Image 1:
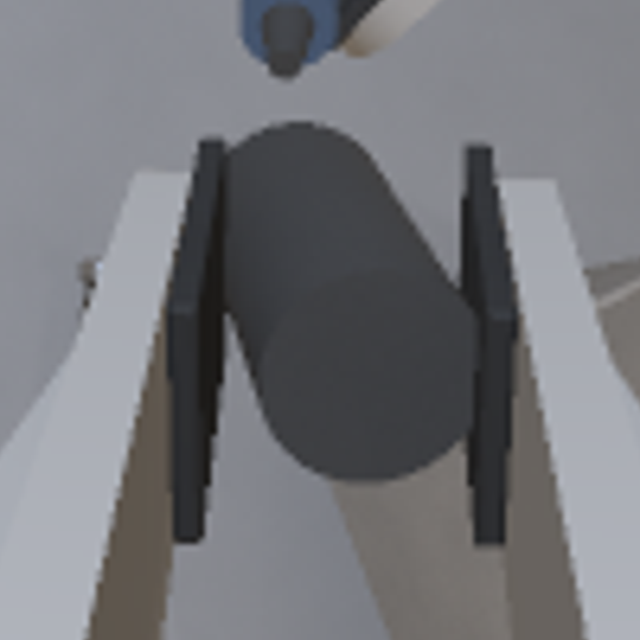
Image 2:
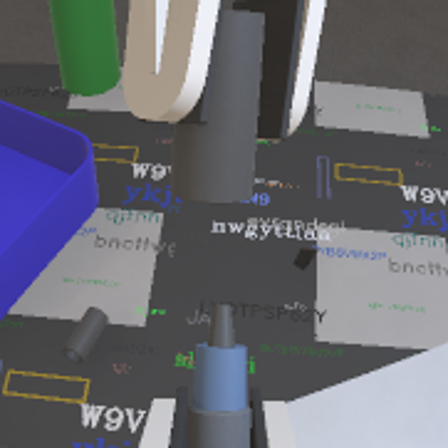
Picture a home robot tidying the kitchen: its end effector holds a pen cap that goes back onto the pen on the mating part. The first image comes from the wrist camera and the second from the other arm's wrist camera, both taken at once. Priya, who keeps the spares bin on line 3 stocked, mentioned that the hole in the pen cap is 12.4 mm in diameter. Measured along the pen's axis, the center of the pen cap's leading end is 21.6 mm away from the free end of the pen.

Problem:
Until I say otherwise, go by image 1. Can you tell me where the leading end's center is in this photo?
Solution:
(294, 211)

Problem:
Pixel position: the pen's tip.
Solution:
(284, 65)

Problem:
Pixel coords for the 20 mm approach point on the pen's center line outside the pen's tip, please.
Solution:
(276, 178)

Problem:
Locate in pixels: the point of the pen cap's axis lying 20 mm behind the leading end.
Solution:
(334, 295)

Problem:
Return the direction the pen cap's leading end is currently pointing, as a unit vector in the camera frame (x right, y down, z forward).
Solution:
[-0.20, -0.16, 0.97]

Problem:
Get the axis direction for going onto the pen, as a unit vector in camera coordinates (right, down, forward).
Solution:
[-0.01, -0.40, 0.92]

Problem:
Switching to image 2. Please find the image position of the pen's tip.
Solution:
(222, 304)

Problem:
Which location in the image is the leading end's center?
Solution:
(211, 194)

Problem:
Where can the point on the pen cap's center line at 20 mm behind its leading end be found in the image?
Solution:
(217, 93)

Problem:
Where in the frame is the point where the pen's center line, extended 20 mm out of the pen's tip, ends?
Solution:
(225, 202)

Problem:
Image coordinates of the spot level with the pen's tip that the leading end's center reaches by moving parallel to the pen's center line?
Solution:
(208, 304)

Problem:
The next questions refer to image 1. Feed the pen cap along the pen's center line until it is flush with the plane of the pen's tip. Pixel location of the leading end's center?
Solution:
(301, 87)

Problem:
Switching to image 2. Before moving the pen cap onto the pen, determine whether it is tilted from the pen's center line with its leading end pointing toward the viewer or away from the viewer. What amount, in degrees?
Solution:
18° away

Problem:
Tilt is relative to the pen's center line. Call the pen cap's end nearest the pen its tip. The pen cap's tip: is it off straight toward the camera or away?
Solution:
Away, by 18°.

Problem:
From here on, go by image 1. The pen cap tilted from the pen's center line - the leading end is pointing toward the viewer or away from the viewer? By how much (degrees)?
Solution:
15° away

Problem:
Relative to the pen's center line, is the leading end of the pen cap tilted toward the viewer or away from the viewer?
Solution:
Away

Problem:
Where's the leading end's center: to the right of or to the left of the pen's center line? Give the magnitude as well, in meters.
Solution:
0.002 m right

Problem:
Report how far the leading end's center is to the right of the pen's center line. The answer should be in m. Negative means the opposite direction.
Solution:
0.002
